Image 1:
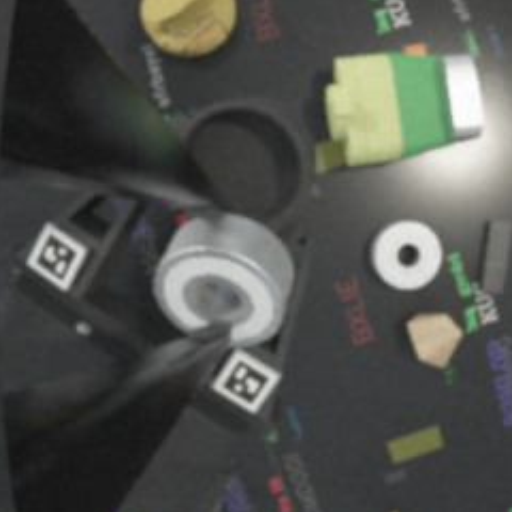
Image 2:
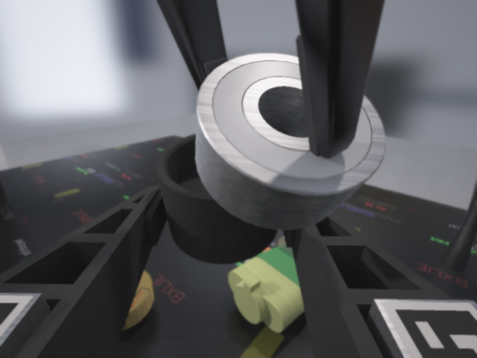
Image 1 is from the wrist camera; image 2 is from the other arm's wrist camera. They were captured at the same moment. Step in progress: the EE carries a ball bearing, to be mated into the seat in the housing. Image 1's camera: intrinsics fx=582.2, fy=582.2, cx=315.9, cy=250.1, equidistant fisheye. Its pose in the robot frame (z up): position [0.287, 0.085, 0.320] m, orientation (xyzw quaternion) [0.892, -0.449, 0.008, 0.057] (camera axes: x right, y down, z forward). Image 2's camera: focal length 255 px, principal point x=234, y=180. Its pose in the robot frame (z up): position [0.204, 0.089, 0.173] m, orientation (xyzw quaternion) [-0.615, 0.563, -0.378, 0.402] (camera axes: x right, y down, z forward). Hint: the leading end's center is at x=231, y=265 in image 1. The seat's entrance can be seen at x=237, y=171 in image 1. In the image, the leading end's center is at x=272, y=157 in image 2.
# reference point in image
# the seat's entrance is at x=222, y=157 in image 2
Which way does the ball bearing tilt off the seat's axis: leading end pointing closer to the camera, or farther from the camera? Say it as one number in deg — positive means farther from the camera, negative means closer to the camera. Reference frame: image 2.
21

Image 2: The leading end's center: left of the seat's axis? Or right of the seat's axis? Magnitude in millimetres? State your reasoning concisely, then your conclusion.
Leading end at x=272, y=157, seat at x=222, y=157
Gap along the axis ≈ 13.1 mm
Pushed straight in, it lands at x=268, y=199
Its miss has a component of 46.4 px right
Scale that way ≈ 3.31 px/mm
Offset = 46.4 / 3.31 = 14.0 mm
=> 14.0 mm right

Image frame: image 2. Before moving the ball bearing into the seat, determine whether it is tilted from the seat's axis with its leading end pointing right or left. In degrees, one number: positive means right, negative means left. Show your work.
Leading end at x=272, y=157
10 mm back along its center line: x=285, y=128
If it were straight, that would be at x=276, y=117
The difference has a component of 7.6 px right
At about 4.78 px/mm, that's 7.6 / 4.78 = 1.6 mm
Its rear end leans asin(1.6 / 10) = 9° that way, so its leading end points left
=> -9

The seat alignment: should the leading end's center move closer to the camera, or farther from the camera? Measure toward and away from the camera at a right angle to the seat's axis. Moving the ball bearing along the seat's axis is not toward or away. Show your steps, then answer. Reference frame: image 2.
Image 2: leading end at x=272, y=157, seat at x=222, y=157
Image 1: leading end at x=231, y=265, seat at x=237, y=171
Let g be the gap along the axis, d the offset away from image 2's camera, and s the offset to the right in image 2
s ≈ 14.0 mm
In image 2 it looks -0.3 mm out along the axis: 0.85 g + 0.52 d - 0.05 s = -0.3
In image 1 it looks 17.3 mm out along the axis: 0.25 g - 0.9 d - 0.35 s = 17.3
Solving: g = 13.3 mm, d = -21.0 mm
=> Farther

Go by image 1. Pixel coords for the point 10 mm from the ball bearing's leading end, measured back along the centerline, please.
x=222, y=289

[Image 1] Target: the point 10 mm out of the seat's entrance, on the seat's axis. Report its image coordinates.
x=230, y=177

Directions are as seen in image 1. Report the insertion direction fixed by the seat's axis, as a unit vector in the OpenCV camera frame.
[0.07, -0.28, 0.96]

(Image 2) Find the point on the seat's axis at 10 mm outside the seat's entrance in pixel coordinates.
x=221, y=130

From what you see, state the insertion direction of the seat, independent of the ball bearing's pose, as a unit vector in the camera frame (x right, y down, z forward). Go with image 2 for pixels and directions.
[0.01, 0.81, 0.59]

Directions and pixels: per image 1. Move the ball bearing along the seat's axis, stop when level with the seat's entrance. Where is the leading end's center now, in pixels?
x=240, y=252
